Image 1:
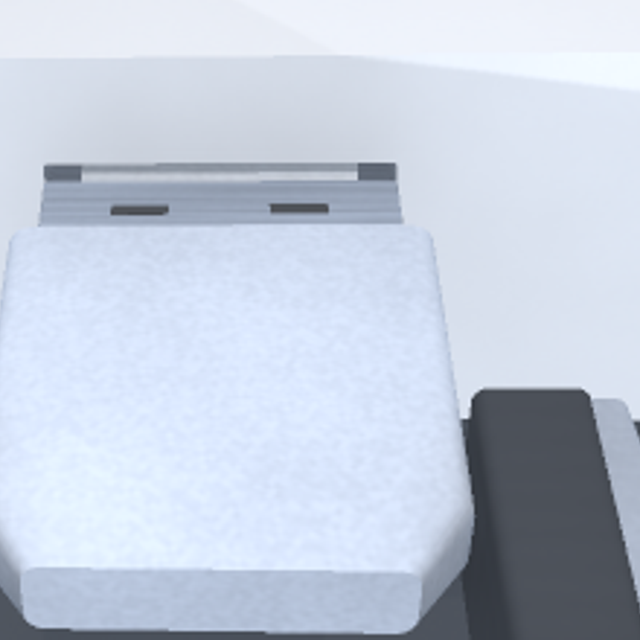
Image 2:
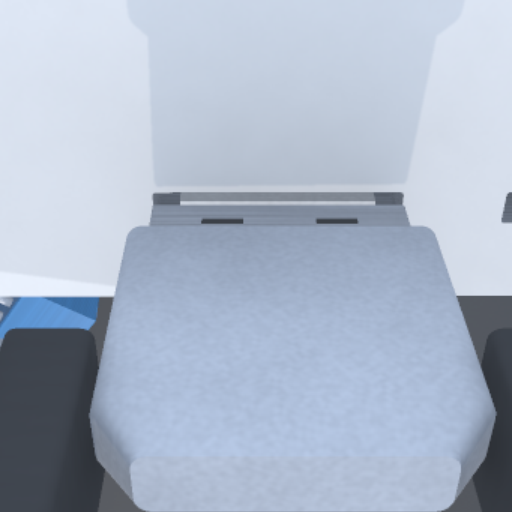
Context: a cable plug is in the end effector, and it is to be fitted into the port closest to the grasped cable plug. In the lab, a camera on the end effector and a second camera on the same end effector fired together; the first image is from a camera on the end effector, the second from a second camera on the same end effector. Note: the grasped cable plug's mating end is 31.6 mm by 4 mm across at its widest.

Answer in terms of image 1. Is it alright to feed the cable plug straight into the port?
Yes. It's lined up and straight, so slide it straight in.
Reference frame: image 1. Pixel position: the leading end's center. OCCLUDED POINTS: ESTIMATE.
(219, 197)
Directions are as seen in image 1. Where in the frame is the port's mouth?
(218, 183)
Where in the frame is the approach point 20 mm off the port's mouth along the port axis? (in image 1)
(217, 330)
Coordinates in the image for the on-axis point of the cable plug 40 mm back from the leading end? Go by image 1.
(219, 535)
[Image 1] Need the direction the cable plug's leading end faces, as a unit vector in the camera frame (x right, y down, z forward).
[0.06, -0.66, 0.74]
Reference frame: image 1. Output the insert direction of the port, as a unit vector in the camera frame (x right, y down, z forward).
[0.06, -0.67, 0.74]
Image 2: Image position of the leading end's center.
(278, 218)
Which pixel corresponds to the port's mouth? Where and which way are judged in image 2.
(277, 208)
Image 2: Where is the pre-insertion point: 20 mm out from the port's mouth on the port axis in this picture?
(284, 295)
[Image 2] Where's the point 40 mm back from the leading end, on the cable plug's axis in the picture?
(291, 436)
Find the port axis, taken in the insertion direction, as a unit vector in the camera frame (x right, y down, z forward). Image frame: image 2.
[0.00, -0.63, 0.78]
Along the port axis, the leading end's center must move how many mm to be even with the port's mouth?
2.4 mm
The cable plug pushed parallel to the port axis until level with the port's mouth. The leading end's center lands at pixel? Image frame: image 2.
(277, 209)
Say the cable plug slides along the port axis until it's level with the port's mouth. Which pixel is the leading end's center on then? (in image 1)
(219, 181)
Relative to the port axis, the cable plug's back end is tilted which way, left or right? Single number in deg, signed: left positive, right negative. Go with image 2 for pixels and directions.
0
